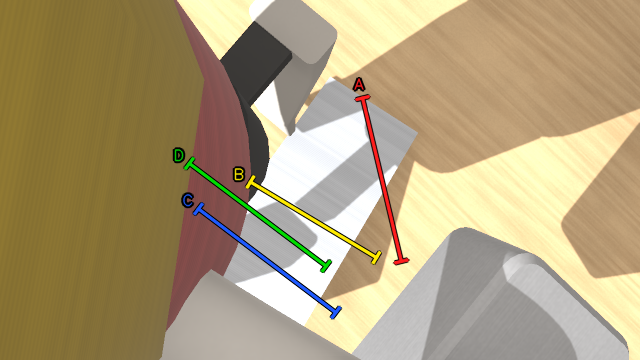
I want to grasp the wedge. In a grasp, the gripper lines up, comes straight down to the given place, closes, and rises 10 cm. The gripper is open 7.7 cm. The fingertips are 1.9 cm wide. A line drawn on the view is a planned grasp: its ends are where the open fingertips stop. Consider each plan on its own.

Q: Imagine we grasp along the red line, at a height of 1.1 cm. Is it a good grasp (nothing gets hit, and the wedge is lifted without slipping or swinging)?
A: No.

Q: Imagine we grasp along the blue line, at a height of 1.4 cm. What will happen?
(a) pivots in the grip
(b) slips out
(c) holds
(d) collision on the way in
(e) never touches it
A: c

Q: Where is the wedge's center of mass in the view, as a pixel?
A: [300, 216]
